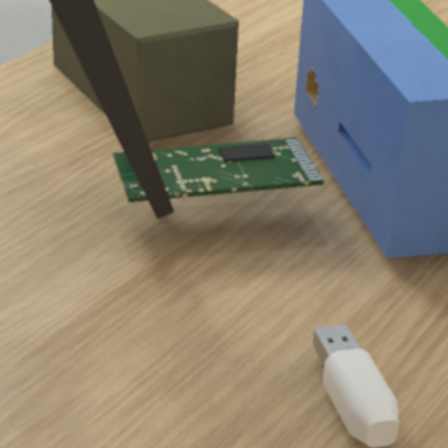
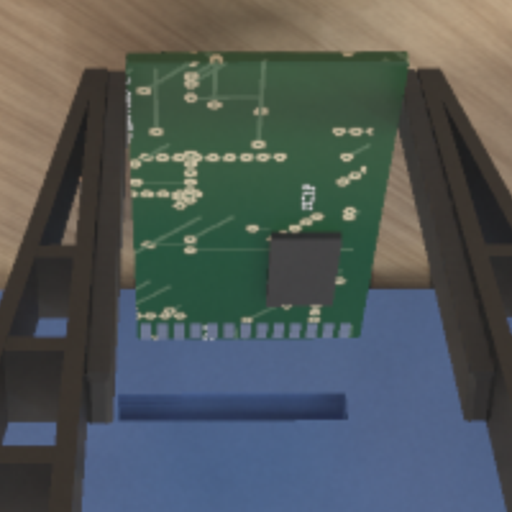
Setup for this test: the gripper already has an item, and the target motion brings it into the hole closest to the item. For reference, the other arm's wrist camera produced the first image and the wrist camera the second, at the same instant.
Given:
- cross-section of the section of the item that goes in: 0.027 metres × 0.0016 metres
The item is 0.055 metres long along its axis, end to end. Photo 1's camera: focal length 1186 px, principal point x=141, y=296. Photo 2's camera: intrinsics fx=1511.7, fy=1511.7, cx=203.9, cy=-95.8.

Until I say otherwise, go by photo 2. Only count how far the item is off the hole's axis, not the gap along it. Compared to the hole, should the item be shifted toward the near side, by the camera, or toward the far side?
Toward the near side, 4.0 mm.

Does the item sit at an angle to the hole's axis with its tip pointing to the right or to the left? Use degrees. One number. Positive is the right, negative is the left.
0.2

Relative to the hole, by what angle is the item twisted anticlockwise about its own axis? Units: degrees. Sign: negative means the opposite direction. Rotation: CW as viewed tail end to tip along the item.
0.0

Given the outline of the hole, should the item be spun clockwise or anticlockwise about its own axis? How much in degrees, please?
0.0 degrees

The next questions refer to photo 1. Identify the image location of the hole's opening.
x=354, y=148

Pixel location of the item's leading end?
x=310, y=160

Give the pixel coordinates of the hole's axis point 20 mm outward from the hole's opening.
x=286, y=153

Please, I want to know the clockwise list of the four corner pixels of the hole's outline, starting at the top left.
x=339, y=120, x=371, y=165, x=370, y=177, x=338, y=131

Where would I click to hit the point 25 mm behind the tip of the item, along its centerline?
x=225, y=167

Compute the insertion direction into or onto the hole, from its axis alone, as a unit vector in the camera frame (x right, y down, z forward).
[0.99, -0.09, 0.14]

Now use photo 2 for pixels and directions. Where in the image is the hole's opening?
x=232, y=406

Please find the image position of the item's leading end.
x=248, y=333

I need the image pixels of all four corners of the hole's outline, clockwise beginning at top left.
x=117, y=393, x=345, y=392, x=348, y=420, x=116, y=421

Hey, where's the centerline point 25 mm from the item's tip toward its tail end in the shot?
x=256, y=224

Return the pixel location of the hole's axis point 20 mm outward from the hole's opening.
x=236, y=332

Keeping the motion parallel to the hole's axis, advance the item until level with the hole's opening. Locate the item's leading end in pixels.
x=245, y=378

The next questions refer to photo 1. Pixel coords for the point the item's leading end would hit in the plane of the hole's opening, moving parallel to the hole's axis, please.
x=351, y=157

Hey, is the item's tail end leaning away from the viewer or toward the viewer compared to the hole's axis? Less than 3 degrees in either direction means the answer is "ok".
ok

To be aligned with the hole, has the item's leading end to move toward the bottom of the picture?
no

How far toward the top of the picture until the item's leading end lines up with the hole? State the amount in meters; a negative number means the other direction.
0.0025
